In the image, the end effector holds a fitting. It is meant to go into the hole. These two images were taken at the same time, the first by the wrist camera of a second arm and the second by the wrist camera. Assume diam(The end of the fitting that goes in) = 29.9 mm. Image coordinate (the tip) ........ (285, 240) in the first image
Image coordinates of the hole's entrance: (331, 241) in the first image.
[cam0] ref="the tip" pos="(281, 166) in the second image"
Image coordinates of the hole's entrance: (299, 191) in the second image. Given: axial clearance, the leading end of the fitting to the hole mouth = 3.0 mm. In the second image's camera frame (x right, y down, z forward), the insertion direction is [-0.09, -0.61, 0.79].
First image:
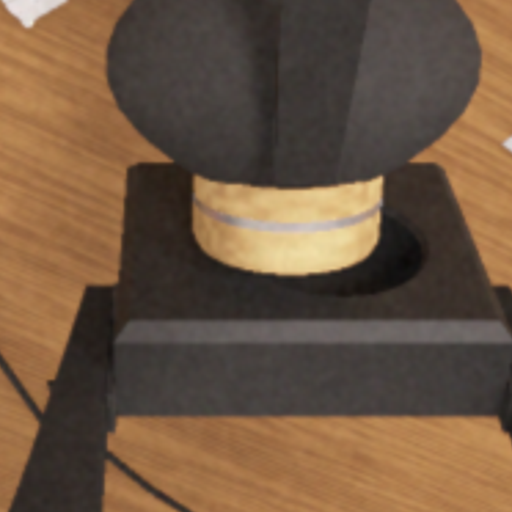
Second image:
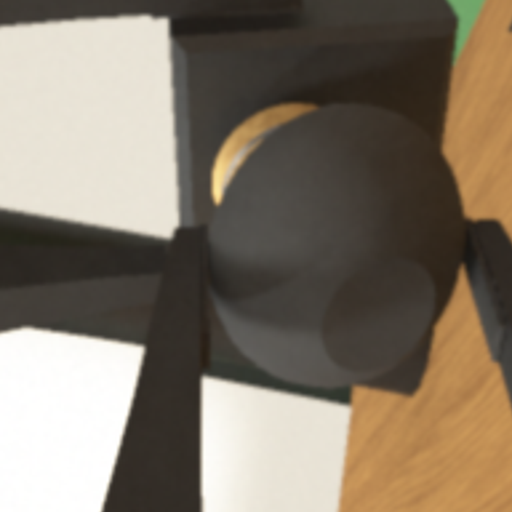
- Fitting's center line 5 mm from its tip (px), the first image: (286, 211)
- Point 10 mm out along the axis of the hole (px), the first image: (336, 190)
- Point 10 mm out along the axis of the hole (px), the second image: (307, 219)
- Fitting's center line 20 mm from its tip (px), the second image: (317, 222)
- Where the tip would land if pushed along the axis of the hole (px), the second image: (279, 158)
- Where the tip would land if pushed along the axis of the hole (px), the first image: (284, 255)

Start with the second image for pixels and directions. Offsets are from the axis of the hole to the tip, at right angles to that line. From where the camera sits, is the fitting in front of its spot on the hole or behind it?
in front

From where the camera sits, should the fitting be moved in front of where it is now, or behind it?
behind

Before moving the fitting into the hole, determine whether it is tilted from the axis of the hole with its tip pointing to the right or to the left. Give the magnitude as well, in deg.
11° left

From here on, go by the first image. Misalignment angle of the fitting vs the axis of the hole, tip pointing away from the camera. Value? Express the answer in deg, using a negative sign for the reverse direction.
-11

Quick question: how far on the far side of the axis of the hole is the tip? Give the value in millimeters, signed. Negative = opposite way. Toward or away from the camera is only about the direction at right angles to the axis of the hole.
-5.4

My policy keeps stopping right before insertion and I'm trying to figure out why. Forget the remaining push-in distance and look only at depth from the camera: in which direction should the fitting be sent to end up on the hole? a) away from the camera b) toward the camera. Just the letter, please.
a

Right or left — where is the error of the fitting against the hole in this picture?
Left
